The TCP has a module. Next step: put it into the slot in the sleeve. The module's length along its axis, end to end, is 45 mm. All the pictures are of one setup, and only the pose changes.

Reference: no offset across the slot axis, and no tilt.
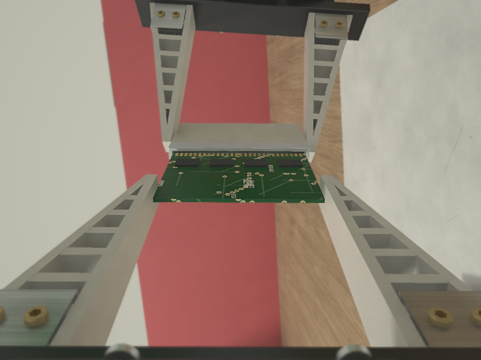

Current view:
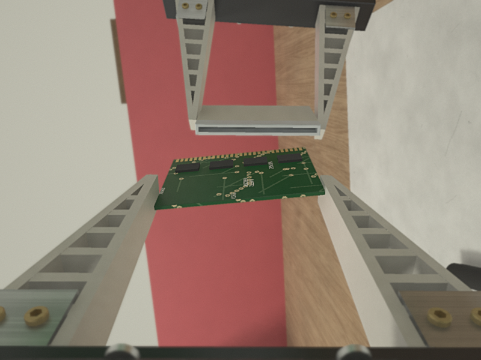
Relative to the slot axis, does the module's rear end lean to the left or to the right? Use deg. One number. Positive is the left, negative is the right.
-0.6
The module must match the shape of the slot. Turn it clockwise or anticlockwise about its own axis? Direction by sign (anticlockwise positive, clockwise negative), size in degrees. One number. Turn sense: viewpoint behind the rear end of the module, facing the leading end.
-6.1
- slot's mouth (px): (257, 129)
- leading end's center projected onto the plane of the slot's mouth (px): (239, 136)

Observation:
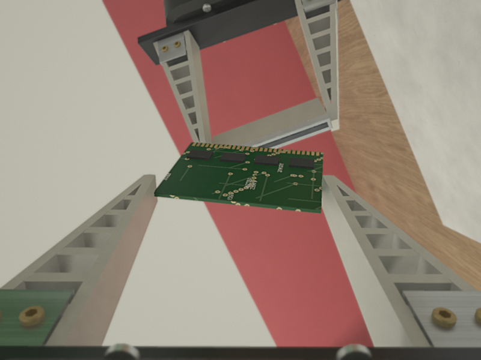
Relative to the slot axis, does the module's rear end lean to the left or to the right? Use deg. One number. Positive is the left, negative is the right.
9.3
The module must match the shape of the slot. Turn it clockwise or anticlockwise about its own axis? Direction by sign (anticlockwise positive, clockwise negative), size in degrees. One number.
21.9
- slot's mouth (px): (267, 145)
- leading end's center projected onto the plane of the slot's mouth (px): (255, 136)

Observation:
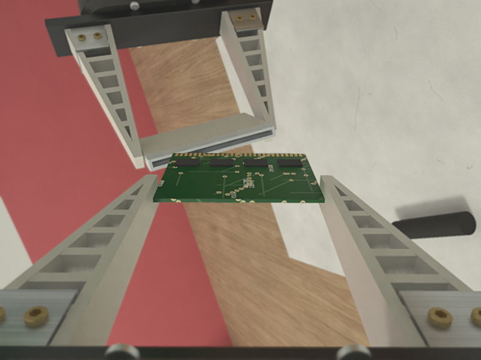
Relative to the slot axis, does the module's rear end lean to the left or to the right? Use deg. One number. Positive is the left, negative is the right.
21.4
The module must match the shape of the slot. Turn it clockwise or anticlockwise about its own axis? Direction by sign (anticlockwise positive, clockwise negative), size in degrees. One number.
9.2
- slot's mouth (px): (215, 147)
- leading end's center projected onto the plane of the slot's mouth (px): (229, 148)

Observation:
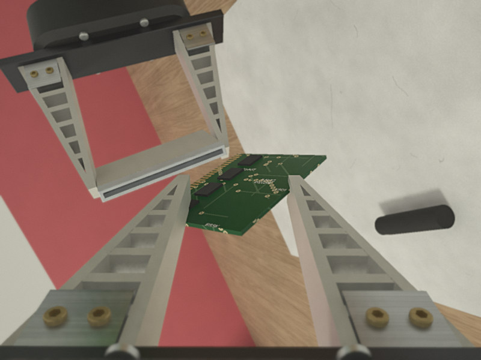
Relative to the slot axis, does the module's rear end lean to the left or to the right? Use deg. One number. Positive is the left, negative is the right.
-30.9
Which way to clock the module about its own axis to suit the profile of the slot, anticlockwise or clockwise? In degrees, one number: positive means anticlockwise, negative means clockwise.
2.1
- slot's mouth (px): (165, 172)
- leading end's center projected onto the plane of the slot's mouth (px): (182, 165)
